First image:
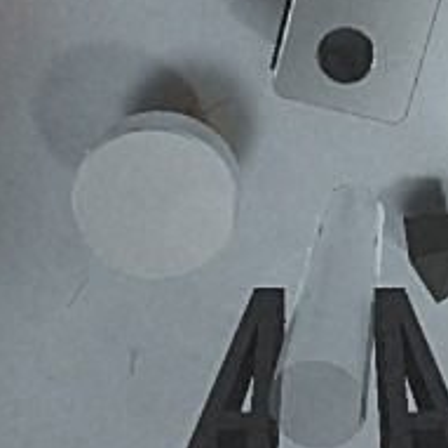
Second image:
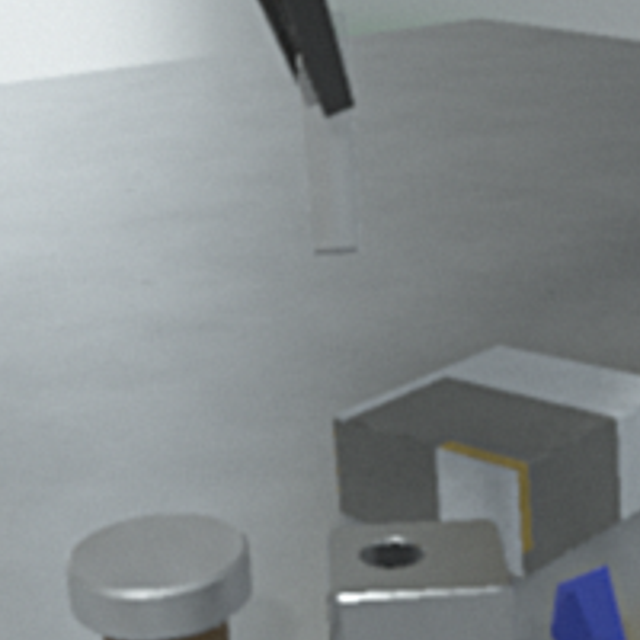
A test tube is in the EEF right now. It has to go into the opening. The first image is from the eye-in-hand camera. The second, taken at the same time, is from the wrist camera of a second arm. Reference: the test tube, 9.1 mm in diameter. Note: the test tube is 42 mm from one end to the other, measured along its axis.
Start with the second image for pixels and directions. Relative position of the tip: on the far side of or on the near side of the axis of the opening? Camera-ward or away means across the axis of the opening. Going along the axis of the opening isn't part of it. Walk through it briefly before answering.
The second image: tip at (336, 251), opening at (392, 553)
The first image: tip at (352, 212), opening at (345, 56)
Let g be the gap along the axis, d the offset away from the second image's camera, and s the offset to the right in the second image
s ≈ -5.7 mm
In the second image it looks 52.8 mm out along the axis: 0.9 g + 0.44 d = 52.8
In the first image it looks -0.5 mm across the axis (right is positive): -0.95 d + 0.31 s = -0.5
Solving: g = 59.3 mm, d = -1.3 mm
So: near side
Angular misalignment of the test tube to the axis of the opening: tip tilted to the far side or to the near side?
near side
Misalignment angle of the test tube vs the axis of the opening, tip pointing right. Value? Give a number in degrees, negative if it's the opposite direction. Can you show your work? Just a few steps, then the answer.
Tip at (336, 251)
20 mm back along its center line: (329, 138)
If it were straight, that would be at (327, 140)
The difference has a component of 1.8 px right
At about 5.73 px/mm, that's 1.8 / 5.73 = 0.3 mm
Its tail end leans asin(0.3 / 20) = 1° that way, so its tip points left
So: -1
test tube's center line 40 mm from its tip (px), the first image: (320, 391)
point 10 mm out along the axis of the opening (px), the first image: (346, 70)
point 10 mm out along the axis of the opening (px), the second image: (388, 504)
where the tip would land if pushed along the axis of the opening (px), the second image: (361, 558)
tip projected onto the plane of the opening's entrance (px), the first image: (344, 82)
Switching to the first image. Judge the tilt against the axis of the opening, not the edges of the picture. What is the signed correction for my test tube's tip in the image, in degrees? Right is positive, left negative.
-6°
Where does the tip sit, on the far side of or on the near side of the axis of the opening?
far side
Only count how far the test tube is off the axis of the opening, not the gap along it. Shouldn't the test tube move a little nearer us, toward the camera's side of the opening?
Yes
